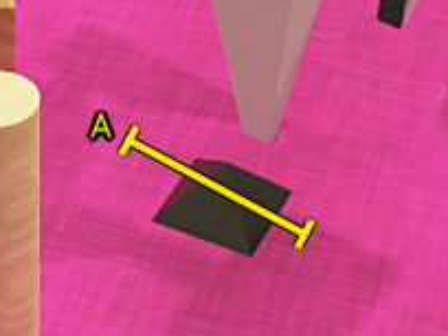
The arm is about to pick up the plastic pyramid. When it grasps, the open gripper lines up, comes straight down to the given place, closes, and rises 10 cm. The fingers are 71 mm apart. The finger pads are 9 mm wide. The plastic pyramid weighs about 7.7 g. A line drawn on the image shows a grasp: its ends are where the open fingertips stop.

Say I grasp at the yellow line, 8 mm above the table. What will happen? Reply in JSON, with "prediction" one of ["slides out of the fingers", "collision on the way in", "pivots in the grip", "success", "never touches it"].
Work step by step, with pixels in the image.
Open fingertips: (129, 140) and (304, 234)
Way in: clear.
The fingers overlap it by 11 mm from their tips.
They meet a corner or a slope.
That's too steep for friction to hold.
Answer: {"prediction": "slides out of the fingers"}
